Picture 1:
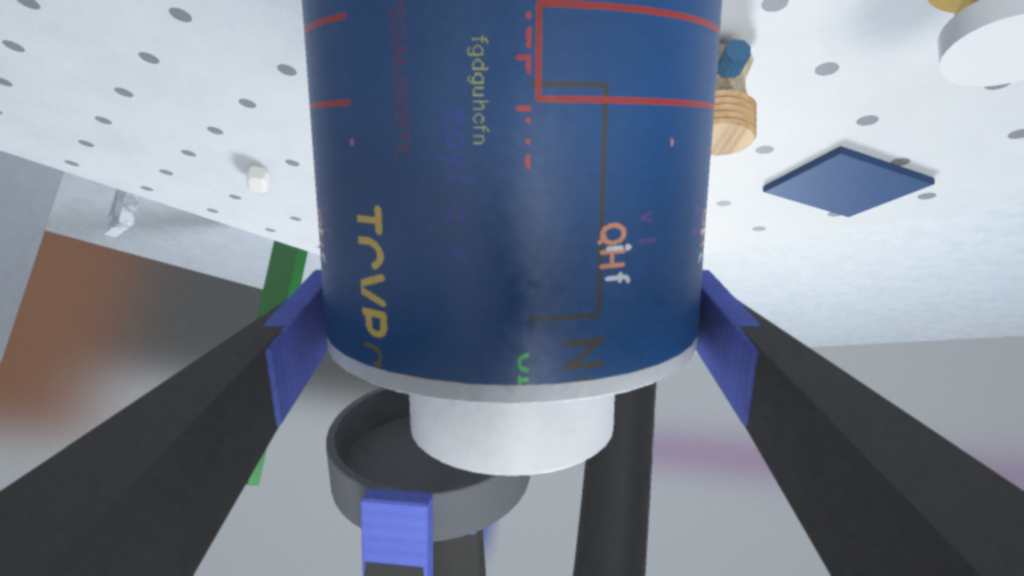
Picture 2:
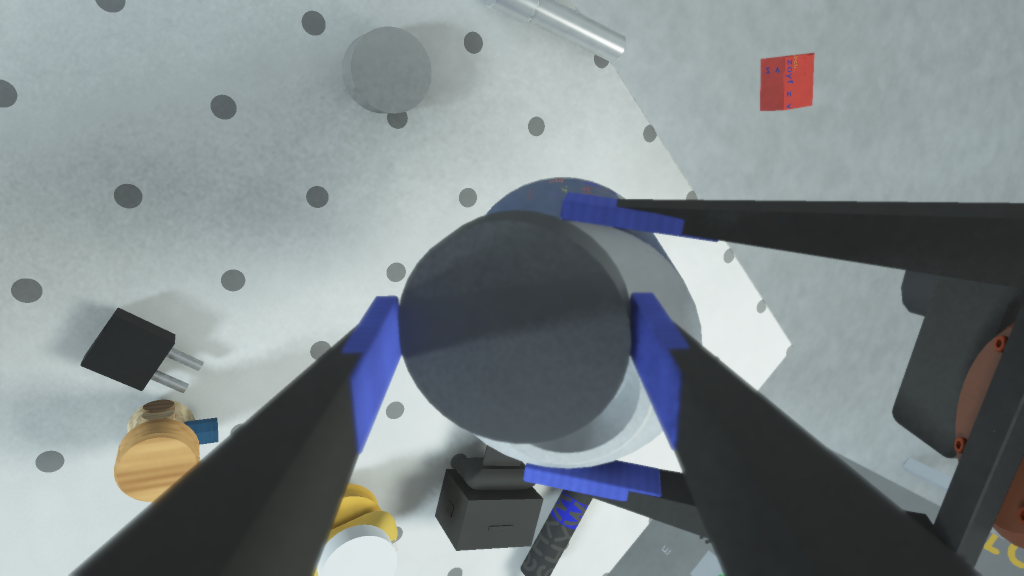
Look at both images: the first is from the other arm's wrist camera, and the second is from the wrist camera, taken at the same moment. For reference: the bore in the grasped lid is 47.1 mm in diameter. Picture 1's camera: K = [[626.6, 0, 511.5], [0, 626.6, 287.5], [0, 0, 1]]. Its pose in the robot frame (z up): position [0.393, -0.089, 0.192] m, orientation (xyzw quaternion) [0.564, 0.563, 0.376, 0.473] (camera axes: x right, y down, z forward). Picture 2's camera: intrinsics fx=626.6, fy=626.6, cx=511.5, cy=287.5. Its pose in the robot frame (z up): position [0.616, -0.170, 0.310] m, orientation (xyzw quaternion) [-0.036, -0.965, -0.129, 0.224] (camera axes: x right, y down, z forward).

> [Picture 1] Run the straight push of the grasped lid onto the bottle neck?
No. Swing the grasped lid's back end 8 degrees towards the camera, pivoting on its leading end. Shift the grasped lid 20 mm right and 15 mm towards the camera. Then guide it straight on.
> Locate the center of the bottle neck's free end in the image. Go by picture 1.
(512, 425)
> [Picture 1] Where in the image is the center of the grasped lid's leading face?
(430, 427)
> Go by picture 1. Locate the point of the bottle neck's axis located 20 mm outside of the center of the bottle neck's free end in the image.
(512, 502)
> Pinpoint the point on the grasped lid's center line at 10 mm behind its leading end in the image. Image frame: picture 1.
(431, 459)
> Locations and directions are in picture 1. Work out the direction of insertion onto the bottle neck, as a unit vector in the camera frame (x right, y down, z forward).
[0.00, -0.97, -0.24]
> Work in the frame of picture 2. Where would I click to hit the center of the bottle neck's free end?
(566, 389)
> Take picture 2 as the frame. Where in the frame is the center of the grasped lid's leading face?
(521, 318)
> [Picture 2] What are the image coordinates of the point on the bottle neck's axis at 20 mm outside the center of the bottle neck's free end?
(567, 431)
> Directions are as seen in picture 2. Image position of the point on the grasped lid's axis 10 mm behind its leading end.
(512, 333)
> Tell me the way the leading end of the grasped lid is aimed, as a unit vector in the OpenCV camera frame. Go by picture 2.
[0.20, -0.29, 0.94]
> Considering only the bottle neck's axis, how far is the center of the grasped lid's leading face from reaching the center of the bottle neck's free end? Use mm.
7 mm
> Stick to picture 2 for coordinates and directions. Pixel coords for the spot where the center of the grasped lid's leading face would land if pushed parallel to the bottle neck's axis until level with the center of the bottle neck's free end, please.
(522, 307)
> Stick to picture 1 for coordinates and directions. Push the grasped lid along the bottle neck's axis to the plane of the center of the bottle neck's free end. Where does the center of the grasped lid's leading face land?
(429, 400)
